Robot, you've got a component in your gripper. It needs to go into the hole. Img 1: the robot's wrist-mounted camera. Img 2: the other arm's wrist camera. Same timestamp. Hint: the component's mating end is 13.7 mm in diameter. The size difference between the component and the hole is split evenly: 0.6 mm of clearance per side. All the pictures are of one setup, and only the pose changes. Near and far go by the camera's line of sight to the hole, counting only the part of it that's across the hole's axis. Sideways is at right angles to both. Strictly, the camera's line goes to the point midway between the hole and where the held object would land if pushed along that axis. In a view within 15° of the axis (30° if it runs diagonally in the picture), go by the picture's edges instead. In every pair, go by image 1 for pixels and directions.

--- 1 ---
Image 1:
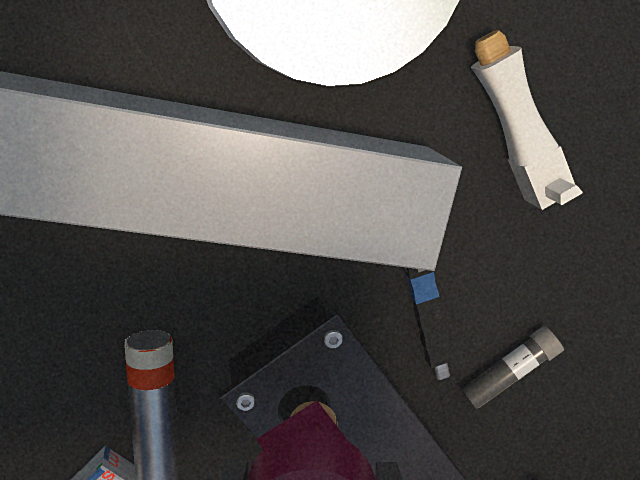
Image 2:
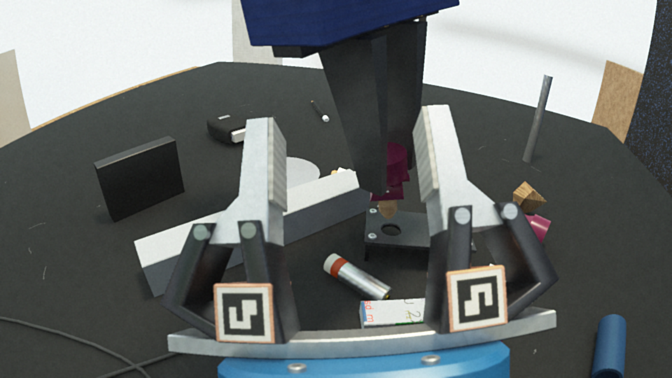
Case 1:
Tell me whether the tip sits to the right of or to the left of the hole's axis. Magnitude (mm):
2.4 mm right

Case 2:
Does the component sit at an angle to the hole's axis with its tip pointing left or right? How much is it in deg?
9 degrees right
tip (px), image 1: [313, 411]
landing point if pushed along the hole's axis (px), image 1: [308, 394]
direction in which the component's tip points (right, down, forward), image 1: [0.00, -0.24, 0.97]

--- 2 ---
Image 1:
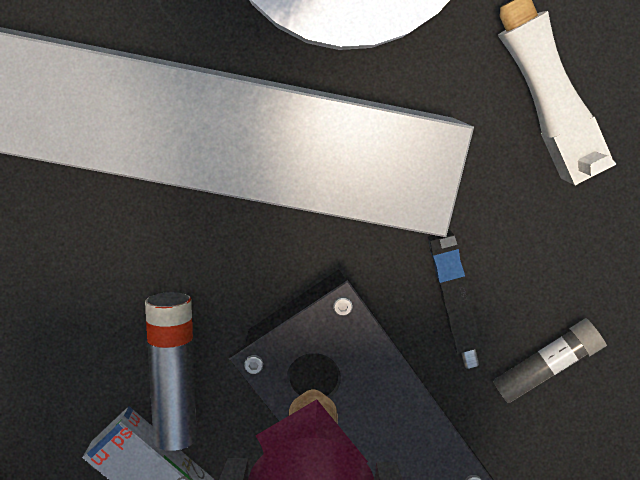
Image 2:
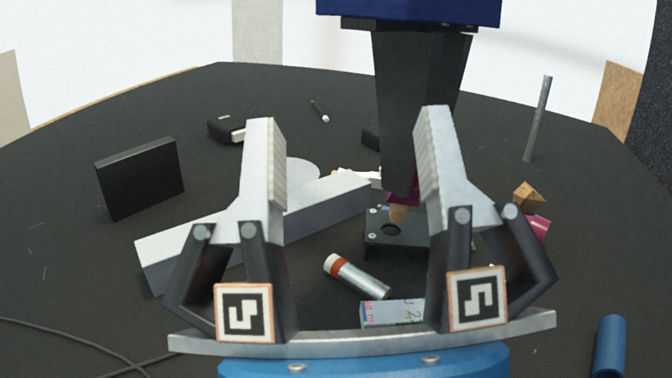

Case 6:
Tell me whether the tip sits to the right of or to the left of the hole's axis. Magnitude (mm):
0.2 mm left

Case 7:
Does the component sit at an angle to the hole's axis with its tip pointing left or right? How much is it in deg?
1 degree right
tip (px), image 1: [313, 399]
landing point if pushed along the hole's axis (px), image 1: [313, 385]
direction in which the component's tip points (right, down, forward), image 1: [0.00, -0.35, 0.94]

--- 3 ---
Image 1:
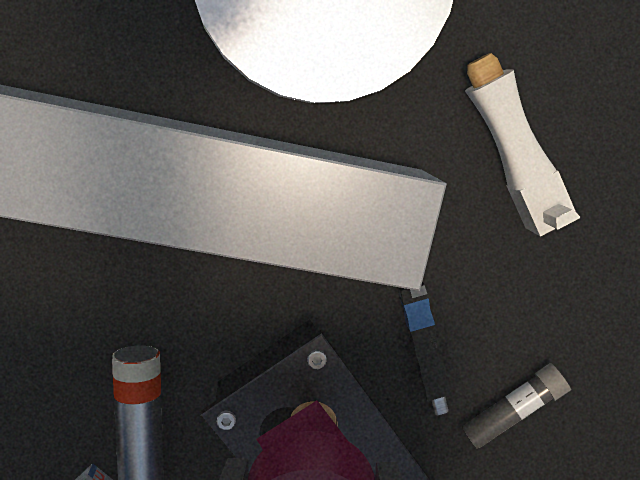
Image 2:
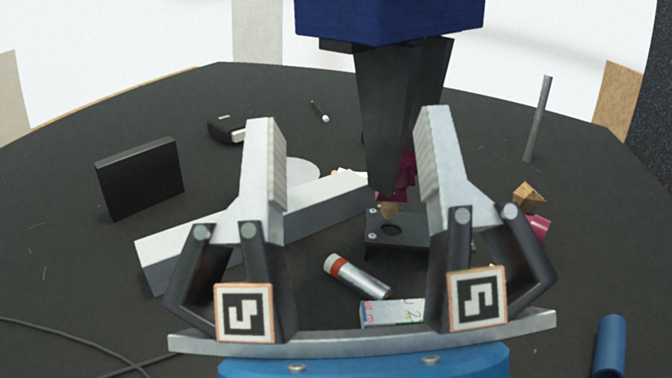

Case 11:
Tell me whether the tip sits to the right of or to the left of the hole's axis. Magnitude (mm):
8.5 mm right

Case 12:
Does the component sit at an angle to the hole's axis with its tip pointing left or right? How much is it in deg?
5 degrees right
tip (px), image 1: [313, 411]
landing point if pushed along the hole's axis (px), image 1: [312, 406]
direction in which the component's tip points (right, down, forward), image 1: [0.00, -0.24, 0.97]

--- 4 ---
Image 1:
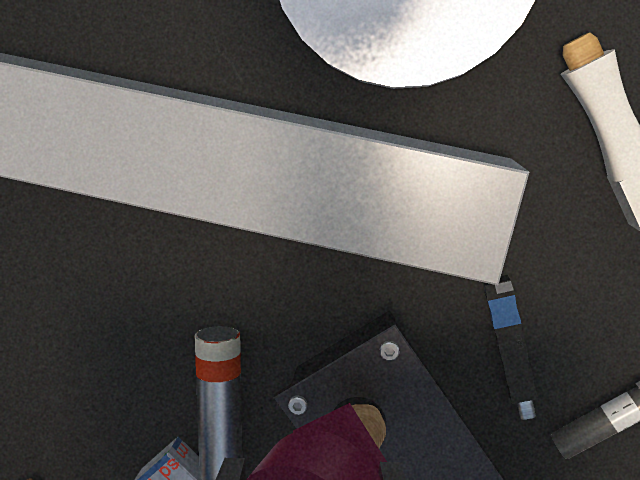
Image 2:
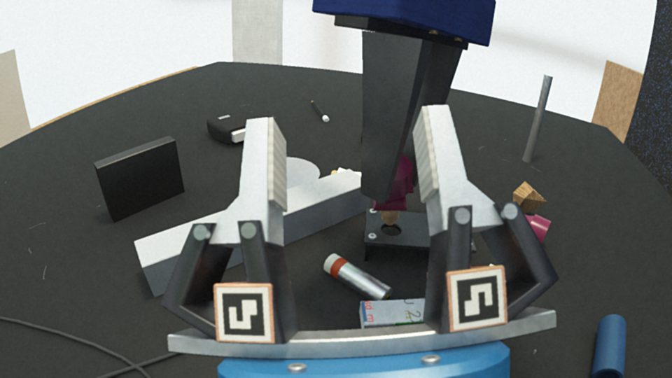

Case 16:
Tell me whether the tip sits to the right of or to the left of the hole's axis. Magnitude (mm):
3.1 mm right

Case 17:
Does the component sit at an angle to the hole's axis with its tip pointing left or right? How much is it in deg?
15 degrees right
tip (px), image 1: [369, 415]
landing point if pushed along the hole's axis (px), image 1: [370, 410]
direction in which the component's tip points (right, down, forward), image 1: [0.36, -0.22, 0.91]

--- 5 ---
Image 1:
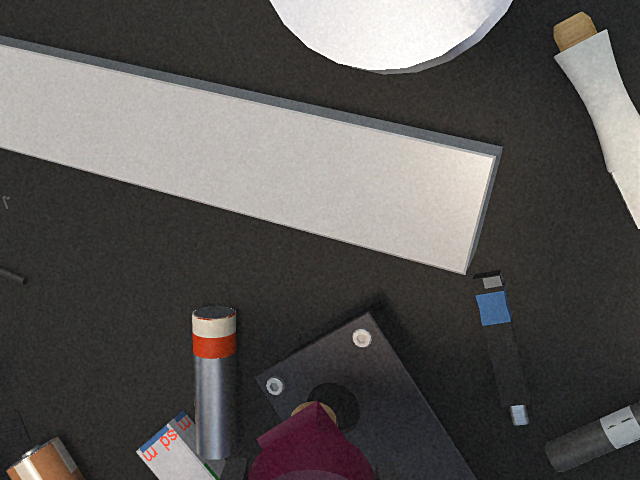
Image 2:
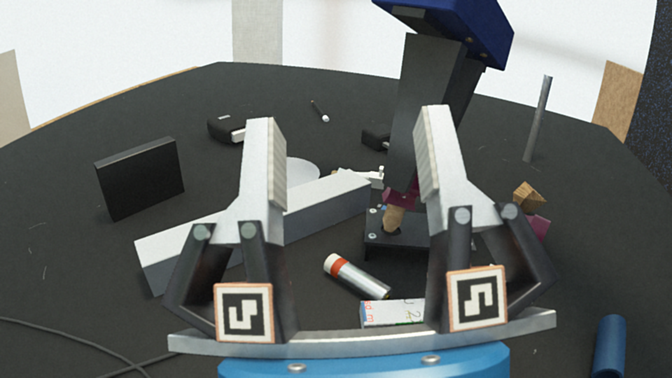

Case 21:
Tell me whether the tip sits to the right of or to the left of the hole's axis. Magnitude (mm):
4.2 mm left

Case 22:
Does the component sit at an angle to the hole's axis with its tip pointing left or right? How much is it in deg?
16 degrees left
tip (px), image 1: [313, 411]
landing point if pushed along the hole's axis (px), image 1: [316, 408]
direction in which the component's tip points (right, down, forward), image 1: [0.00, -0.24, 0.97]

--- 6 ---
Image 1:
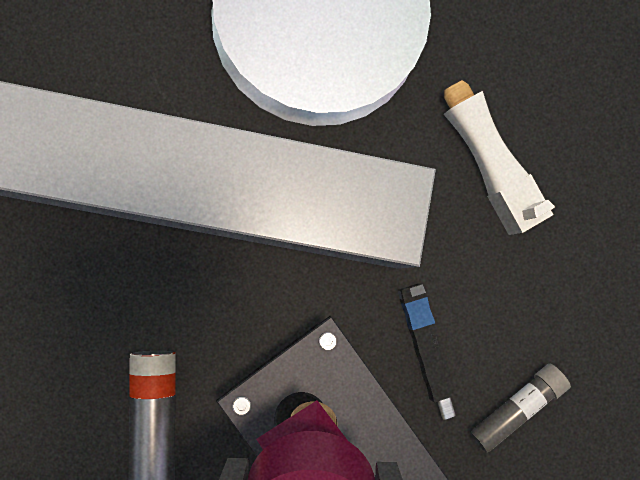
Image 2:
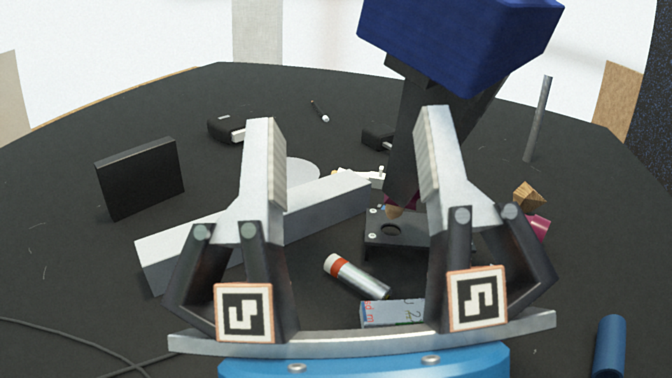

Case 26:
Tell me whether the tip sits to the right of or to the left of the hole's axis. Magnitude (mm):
2.8 mm right

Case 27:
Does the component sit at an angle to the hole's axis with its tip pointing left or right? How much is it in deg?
7 degrees right
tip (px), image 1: [313, 411]
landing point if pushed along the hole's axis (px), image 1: [310, 406]
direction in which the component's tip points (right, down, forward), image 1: [0.00, -0.24, 0.97]
